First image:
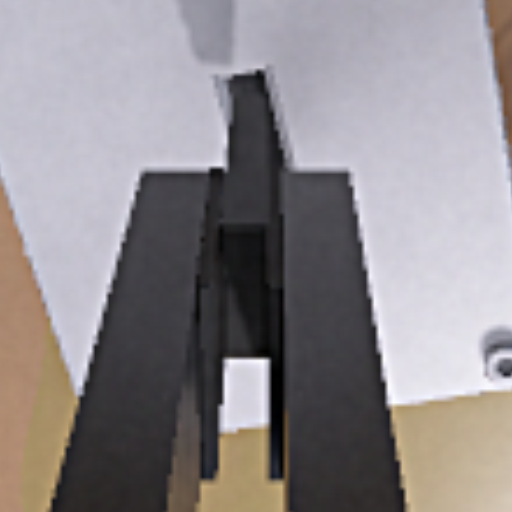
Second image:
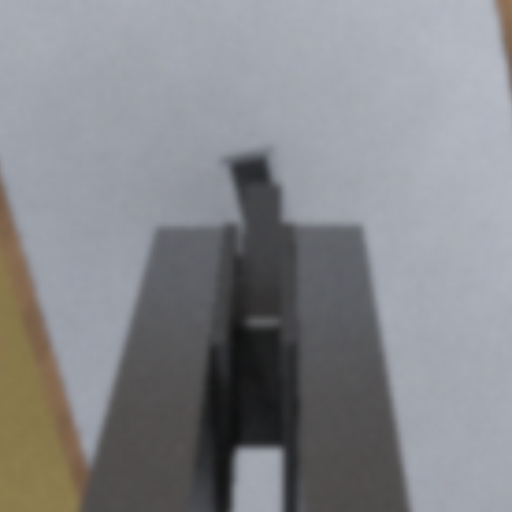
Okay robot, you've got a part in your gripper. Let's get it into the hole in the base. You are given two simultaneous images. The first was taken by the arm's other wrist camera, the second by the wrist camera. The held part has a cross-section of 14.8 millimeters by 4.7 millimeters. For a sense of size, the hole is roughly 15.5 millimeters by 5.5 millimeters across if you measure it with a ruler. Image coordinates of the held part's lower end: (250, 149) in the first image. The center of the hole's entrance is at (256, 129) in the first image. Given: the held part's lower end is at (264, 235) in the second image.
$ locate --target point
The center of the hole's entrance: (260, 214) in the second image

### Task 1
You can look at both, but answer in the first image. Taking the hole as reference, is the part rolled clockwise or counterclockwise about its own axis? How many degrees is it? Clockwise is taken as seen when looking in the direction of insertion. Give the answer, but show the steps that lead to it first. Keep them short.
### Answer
Across its leading end, its midline runs from (235, 149) to (265, 149)
Matched to the hole, that would run from (236, 152) to (264, 146)
So it's rolled about 13° clockwise
Final answer: clockwise, 13°
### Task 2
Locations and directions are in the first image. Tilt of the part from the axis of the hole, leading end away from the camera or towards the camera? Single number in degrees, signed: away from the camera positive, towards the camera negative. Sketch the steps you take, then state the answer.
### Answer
If it were straight, the part would be seen about 24° from end-on
It's seen about 18° from end-on
Its back end leans 24 - 18 = 6° towards the camera, so its leading end points away from the camera
Final answer: 6
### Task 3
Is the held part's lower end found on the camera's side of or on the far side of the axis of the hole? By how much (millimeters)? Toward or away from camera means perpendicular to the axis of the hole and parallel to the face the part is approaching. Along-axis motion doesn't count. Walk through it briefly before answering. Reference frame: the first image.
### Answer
The first image: leading end at (250, 149), hole at (256, 129)
The second image: leading end at (264, 235), hole at (260, 214)
Let g be the gap along the axis, d the offset away from the first image's camera, and s the offset to the right in the first image
s ≈ -0.2 mm
In the first image it looks 2.8 mm out along the axis: 0.39 g + 0.92 d = 2.8
In the second image it looks 2.9 mm out along the axis: 0.22 g - 0.87 d - 0.43 s = 2.9
Solving: g = 9.3 mm, d = -0.9 mm
Final answer: camera's side, 0.9 mm
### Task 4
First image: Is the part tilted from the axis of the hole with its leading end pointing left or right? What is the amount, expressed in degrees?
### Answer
left, 3°
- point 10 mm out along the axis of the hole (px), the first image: (249, 157)
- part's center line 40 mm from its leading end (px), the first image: (245, 264)
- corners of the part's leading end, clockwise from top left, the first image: (235, 98), (264, 98), (265, 198), (236, 198)
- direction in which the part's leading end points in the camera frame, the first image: [-0.01, -0.39, 0.92]
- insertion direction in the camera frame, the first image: [0.07, -0.48, 0.88]
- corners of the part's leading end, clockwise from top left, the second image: (249, 186), (278, 186), (279, 284), (251, 284)
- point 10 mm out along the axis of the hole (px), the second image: (265, 231)
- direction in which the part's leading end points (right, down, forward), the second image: [-0.01, -0.39, 0.92]
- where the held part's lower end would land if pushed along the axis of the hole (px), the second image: (260, 220)
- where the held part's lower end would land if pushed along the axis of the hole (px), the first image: (256, 123)
